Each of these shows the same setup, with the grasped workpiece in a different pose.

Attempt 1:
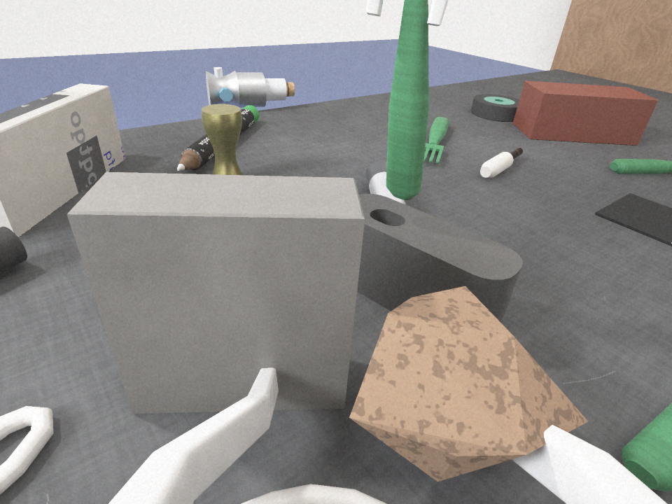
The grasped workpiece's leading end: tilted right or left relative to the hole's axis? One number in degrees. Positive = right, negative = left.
4
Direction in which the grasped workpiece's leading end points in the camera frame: [0.04, 0.76, 0.65]

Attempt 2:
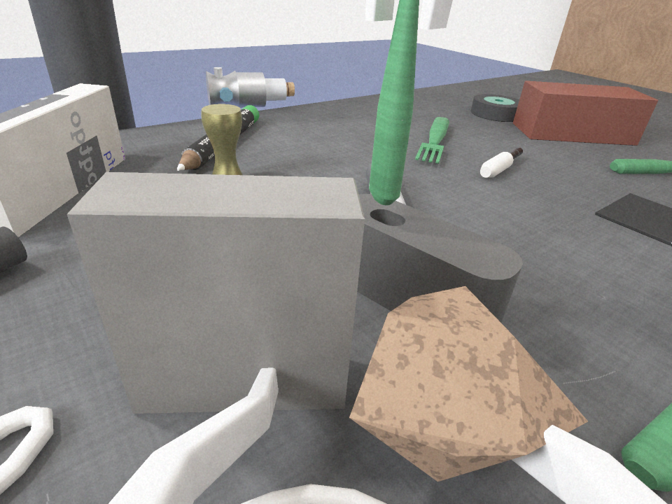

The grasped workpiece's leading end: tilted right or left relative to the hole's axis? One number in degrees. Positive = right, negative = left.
0
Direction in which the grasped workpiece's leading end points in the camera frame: [-0.06, 0.83, 0.55]

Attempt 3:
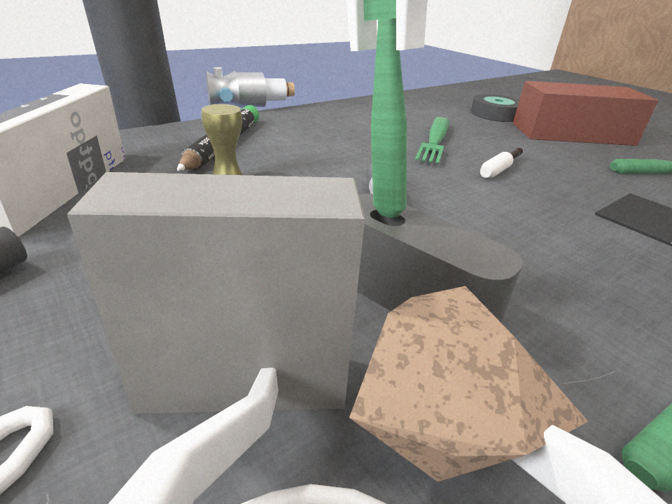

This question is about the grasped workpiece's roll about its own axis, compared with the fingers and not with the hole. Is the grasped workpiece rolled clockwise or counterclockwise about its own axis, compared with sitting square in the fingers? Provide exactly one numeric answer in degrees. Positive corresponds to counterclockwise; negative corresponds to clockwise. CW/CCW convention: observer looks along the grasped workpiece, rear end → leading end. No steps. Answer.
10

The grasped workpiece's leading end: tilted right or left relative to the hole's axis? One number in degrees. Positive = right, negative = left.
8
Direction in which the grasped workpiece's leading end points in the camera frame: [0.07, 0.88, 0.46]

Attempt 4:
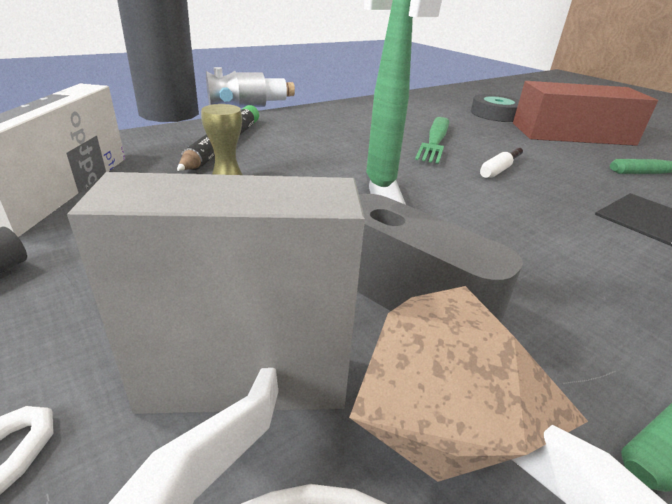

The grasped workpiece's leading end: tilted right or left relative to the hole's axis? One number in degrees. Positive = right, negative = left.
0
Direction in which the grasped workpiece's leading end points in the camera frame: [-0.06, 0.83, 0.55]

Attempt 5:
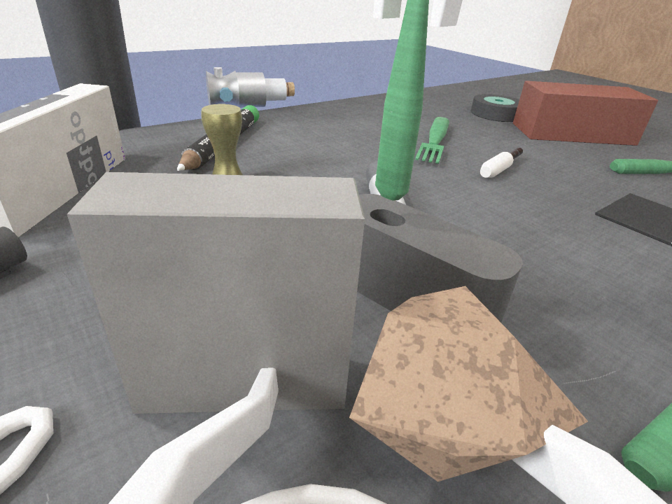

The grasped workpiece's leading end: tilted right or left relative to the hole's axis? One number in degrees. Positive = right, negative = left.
0
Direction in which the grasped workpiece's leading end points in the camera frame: [-0.06, 0.83, 0.55]

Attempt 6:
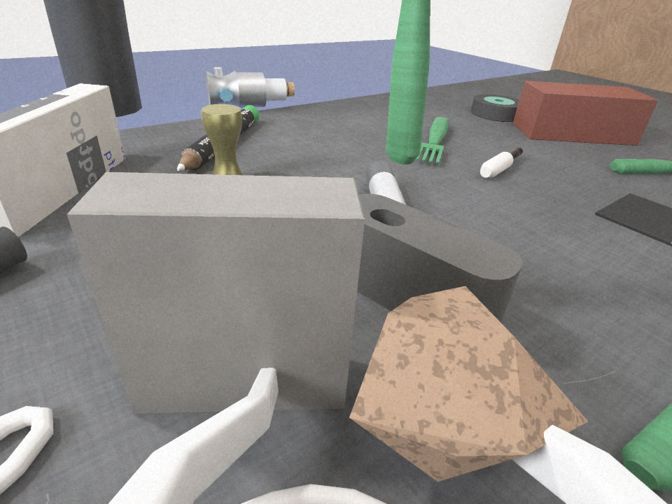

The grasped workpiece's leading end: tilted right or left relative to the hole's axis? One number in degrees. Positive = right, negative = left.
3
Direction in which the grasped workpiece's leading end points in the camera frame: [-0.01, 0.88, 0.47]

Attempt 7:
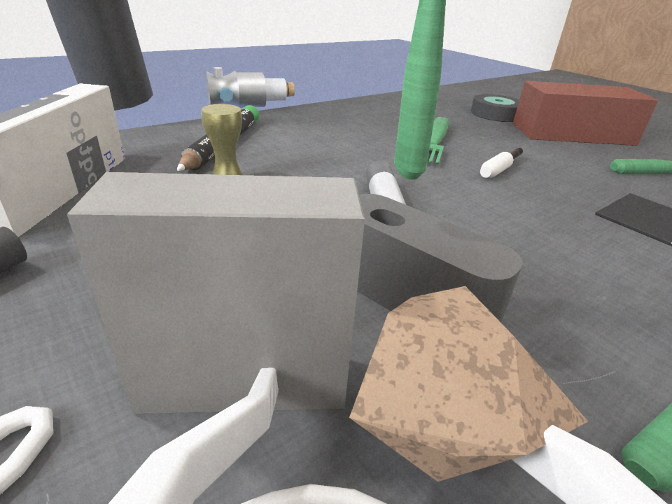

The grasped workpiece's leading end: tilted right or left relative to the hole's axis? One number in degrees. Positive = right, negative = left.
1
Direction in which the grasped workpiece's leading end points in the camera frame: [-0.04, 0.85, 0.52]
